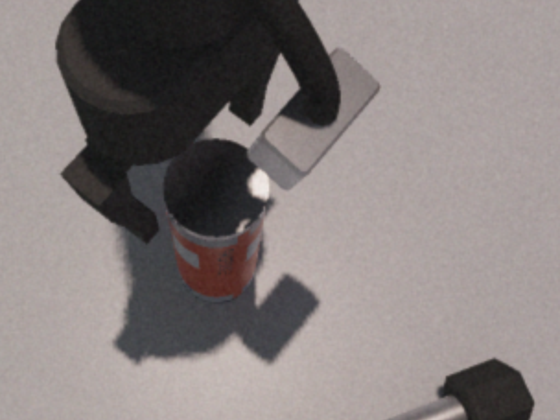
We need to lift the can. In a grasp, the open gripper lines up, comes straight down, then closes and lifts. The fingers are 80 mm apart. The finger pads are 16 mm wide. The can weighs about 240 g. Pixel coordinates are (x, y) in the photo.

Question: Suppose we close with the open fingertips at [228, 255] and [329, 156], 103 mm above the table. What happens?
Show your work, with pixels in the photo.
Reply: Way in: a finger hits the can at [227, 236].
Answer: A finger hits the can on the way in.
